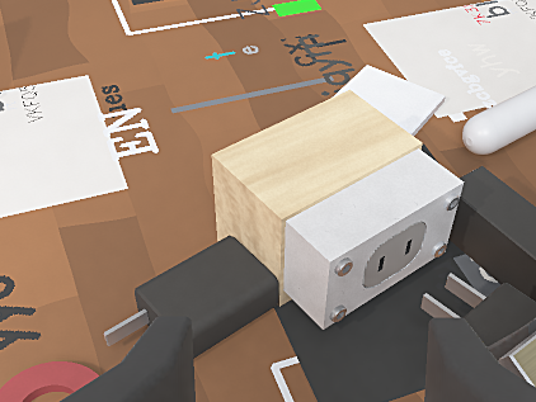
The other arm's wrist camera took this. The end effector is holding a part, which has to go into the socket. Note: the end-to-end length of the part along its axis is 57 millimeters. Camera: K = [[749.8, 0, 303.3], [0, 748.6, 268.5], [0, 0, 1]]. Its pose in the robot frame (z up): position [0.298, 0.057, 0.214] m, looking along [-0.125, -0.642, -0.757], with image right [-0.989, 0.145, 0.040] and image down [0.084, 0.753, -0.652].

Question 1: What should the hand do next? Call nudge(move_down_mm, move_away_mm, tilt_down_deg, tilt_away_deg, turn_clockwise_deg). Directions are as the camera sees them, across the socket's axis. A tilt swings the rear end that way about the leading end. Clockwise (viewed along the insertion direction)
nudge(0.1, -1.4, 5, -1, 0)
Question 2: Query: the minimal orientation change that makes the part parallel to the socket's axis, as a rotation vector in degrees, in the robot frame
[-2, -1, -5]
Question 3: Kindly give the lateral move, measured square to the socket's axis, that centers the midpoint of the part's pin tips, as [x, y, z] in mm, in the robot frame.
[0.8, 0.5, 1.1]
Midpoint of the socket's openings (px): (395, 255)
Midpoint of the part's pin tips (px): (435, 289)
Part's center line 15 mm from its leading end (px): (471, 315)
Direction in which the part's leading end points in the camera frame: [-0.70, -0.54, 0.48]
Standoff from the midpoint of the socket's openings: 18.5 mm
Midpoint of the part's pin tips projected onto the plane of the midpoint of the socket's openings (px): (396, 256)
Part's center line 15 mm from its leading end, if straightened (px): (468, 318)
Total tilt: 5°
